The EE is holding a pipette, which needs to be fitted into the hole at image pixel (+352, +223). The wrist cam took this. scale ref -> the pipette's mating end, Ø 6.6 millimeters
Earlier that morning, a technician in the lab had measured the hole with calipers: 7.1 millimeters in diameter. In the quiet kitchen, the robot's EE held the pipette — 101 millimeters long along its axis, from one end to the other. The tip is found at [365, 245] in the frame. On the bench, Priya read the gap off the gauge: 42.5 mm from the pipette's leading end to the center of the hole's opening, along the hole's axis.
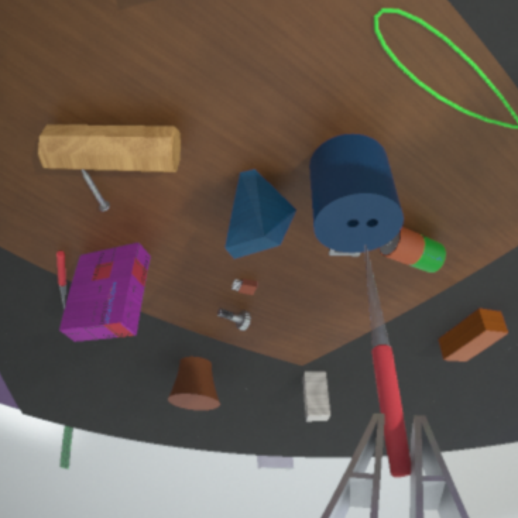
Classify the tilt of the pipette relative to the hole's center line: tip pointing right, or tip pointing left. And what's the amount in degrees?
Right, 1 deg
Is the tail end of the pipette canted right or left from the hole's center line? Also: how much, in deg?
Left, 1 deg
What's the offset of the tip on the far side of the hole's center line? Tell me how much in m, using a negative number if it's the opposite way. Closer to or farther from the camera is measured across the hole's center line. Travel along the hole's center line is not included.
-0.0333
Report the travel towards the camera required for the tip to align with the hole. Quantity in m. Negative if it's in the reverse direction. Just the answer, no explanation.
-0.0333
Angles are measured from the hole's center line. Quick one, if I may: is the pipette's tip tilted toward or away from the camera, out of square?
Away
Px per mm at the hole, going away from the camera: 1.1
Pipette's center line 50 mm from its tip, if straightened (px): [383, 347]
